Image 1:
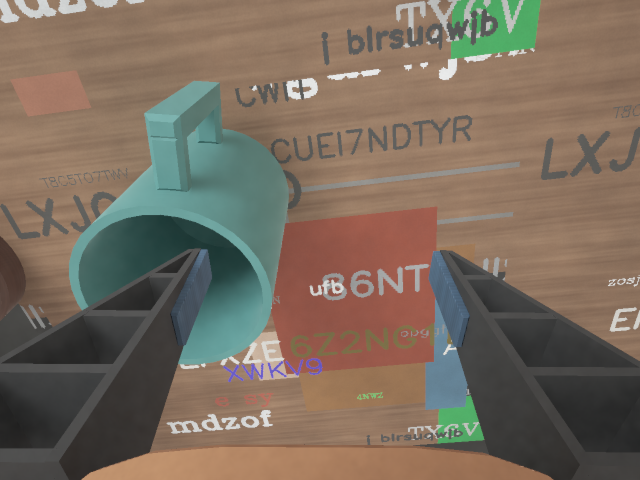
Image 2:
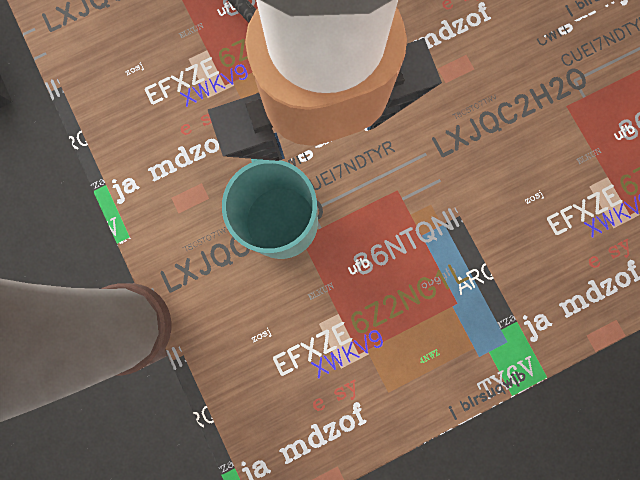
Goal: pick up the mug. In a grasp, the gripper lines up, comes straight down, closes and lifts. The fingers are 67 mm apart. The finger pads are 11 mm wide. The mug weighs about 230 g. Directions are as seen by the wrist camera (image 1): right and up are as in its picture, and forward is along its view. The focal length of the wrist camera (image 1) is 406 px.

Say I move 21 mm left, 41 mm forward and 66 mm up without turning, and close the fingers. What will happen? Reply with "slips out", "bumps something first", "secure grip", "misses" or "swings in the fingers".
bumps something first

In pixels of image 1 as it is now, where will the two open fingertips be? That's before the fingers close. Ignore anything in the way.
[186, 95] and [351, 96]

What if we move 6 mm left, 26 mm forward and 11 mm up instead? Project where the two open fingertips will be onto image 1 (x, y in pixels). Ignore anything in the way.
[212, 229] and [393, 230]

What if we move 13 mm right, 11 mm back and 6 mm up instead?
[244, 244] and [486, 245]
